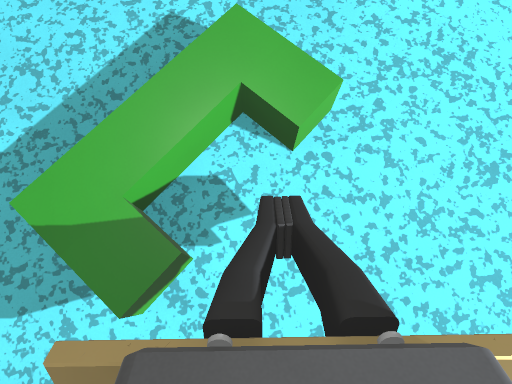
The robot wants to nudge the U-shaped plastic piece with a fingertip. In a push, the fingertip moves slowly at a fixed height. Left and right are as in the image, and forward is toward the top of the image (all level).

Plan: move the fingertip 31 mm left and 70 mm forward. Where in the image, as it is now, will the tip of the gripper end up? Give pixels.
(205, 53)

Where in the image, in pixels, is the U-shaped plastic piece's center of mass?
(183, 142)

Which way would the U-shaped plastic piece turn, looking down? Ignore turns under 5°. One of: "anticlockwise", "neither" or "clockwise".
anticlockwise
